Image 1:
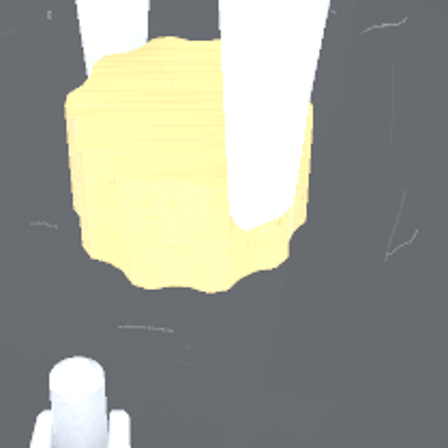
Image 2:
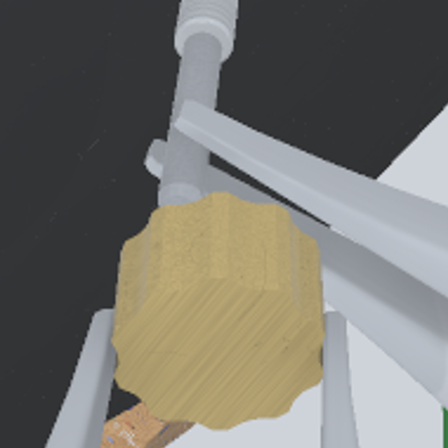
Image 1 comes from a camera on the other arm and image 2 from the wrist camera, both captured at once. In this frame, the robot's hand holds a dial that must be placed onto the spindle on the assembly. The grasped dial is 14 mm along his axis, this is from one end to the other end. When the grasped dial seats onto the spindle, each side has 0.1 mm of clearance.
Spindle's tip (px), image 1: [76, 369]
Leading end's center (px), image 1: [189, 208]
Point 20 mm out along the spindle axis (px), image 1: [66, 239]
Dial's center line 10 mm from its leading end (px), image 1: [189, 136]
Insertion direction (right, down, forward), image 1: [0.00, 0.83, 0.56]
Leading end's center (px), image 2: [221, 269]
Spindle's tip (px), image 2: [179, 206]
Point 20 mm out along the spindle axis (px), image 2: [164, 307]
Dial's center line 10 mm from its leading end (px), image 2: [219, 331]
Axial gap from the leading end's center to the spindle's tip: 25 mm
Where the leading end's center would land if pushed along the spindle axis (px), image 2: [233, 145]
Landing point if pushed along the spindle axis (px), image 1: [190, 373]
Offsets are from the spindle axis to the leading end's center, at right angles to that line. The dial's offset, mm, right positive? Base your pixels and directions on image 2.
6 mm
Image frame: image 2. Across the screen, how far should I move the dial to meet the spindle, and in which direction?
6 mm to the left
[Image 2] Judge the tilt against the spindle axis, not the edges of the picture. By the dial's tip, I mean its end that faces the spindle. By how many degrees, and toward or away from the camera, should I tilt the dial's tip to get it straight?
1.7 degrees, away from the camera.
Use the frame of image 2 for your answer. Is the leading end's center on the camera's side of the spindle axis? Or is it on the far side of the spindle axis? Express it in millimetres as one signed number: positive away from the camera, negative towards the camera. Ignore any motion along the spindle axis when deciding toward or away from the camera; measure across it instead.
-12
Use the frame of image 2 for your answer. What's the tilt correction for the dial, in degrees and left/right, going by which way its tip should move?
3.3° right
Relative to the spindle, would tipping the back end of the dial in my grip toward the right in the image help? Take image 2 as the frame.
No
